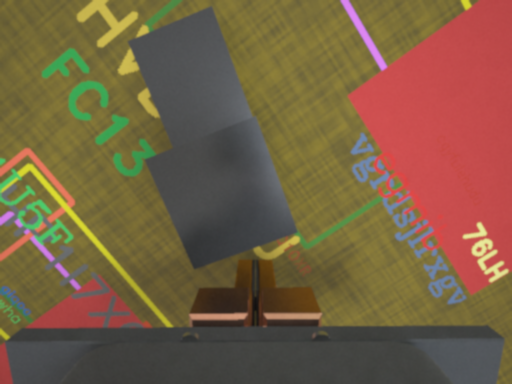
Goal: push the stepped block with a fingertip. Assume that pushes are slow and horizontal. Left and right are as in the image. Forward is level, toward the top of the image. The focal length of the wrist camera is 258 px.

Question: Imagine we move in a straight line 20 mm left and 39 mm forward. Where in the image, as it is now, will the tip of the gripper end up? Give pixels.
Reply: (208, 198)

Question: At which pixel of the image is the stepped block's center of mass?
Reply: (220, 159)

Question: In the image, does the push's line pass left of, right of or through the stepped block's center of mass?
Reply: Left of it

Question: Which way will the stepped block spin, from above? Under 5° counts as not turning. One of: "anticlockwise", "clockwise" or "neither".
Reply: clockwise
